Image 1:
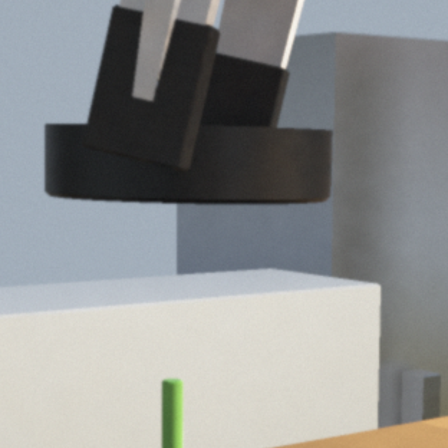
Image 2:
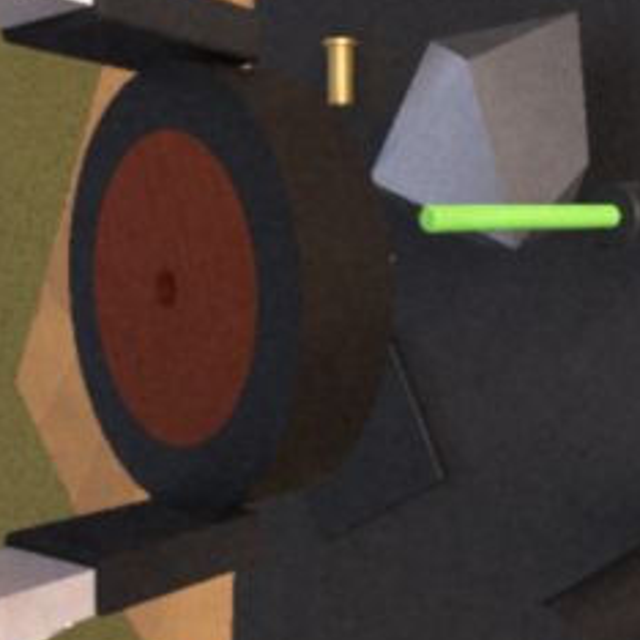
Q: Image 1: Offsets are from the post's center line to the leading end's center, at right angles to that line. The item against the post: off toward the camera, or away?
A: toward the camera

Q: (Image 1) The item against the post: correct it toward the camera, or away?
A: away

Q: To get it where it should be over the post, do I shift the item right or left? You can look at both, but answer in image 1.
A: left
